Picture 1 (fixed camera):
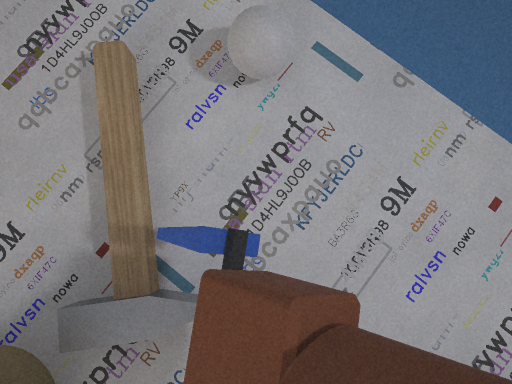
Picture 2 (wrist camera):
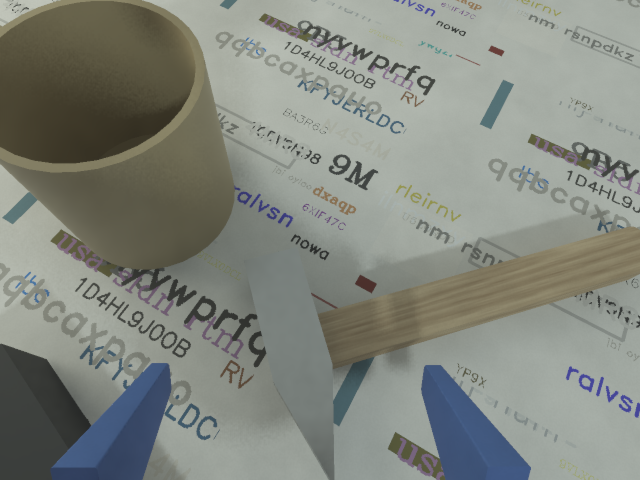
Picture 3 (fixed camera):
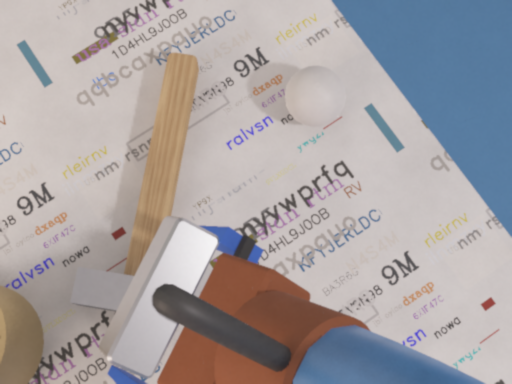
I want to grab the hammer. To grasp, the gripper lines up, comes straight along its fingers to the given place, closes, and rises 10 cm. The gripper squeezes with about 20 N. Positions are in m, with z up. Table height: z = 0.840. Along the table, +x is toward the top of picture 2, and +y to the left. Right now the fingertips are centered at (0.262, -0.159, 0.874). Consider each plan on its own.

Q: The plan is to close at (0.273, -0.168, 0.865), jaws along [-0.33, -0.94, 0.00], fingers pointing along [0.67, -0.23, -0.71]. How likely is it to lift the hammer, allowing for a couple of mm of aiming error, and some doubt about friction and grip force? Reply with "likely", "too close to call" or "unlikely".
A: too close to call

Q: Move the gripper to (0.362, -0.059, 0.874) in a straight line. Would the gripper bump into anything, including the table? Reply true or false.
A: true

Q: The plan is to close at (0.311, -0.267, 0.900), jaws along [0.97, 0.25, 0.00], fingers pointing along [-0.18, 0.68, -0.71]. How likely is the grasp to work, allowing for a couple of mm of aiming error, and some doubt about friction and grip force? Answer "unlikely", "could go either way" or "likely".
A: unlikely

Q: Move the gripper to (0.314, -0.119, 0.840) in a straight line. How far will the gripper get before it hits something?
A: About 0.025 m

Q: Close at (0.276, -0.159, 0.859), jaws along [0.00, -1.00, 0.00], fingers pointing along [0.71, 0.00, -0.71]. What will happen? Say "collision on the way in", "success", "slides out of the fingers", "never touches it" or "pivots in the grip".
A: success
